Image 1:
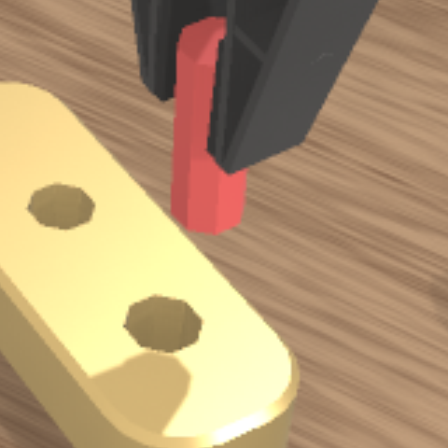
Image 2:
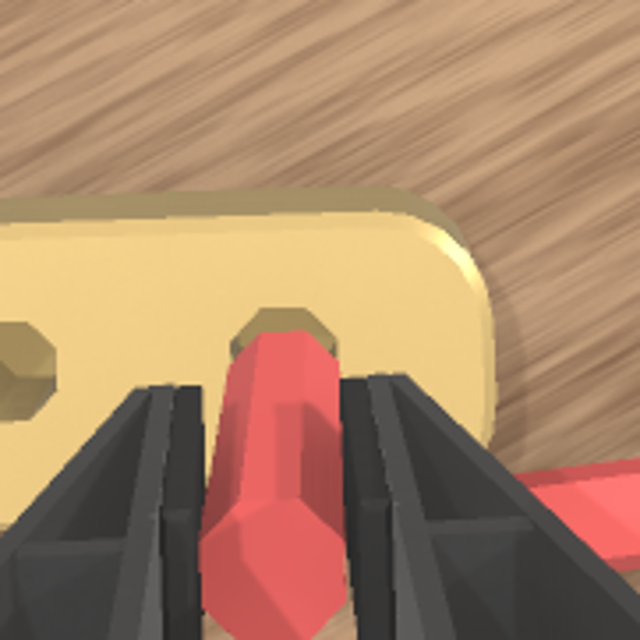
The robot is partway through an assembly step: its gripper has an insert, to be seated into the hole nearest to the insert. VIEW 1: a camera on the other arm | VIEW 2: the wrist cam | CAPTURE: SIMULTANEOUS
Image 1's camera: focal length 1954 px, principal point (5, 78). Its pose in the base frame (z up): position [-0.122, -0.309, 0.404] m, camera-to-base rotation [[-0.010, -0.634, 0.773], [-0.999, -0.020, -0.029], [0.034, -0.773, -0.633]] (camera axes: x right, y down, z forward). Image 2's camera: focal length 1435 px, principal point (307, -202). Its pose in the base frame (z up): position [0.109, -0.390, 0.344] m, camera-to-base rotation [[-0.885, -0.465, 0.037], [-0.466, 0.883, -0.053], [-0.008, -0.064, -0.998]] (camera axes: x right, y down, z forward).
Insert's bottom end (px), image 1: (207, 208)
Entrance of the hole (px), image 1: (163, 323)
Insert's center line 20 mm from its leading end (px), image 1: (213, 107)
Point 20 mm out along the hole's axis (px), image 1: (174, 230)
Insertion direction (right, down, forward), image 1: [-0.03, 0.77, 0.63]
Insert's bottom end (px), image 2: (285, 387)
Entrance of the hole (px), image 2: (284, 362)
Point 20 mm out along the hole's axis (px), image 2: (279, 431)
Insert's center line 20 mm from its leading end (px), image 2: (277, 490)
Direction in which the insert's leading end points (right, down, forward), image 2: [0.01, 0.00, 1.00]
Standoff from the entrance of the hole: 23 mm
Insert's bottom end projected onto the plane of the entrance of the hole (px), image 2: (289, 314)
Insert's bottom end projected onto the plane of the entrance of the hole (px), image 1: (192, 315)
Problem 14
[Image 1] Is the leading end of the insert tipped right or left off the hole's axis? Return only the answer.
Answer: Right
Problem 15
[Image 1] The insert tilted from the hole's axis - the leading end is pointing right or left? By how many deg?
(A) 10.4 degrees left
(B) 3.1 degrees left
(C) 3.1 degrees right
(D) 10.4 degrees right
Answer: C
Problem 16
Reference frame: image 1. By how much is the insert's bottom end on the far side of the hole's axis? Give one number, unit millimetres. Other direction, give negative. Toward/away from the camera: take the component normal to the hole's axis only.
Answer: 3
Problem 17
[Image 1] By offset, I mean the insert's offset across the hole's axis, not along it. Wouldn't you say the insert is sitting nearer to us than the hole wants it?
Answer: No
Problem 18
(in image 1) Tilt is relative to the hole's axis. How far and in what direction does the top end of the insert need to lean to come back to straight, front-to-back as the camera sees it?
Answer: 2.0° away from the camera
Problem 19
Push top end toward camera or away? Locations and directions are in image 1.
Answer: away
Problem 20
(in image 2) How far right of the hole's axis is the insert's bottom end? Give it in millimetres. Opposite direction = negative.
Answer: 0
